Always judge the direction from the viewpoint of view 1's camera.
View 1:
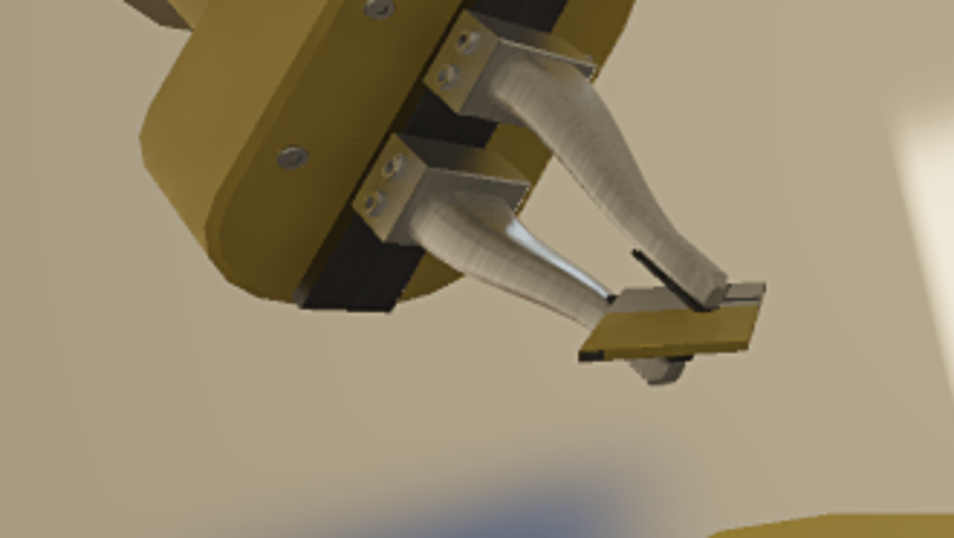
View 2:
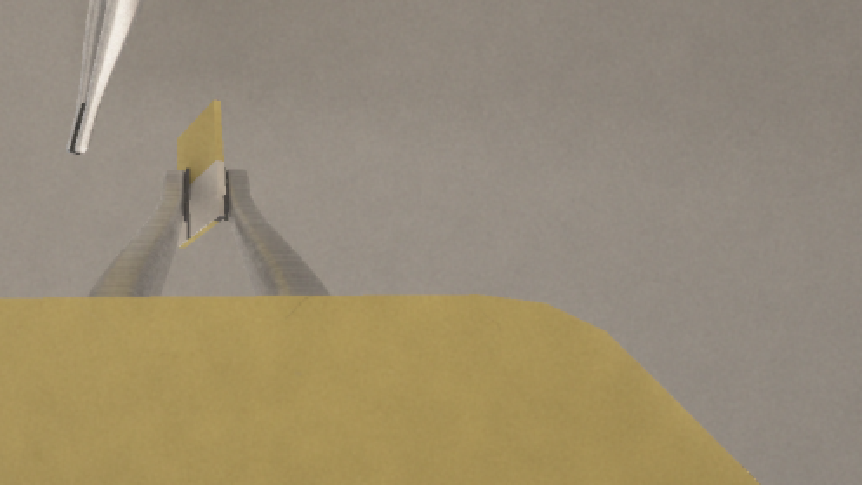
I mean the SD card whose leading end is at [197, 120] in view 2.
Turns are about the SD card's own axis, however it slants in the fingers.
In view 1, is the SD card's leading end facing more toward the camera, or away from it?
Toward

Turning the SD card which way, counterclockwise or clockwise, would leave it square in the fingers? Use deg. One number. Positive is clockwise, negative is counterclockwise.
27

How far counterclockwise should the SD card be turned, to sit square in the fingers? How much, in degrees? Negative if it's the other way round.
-27
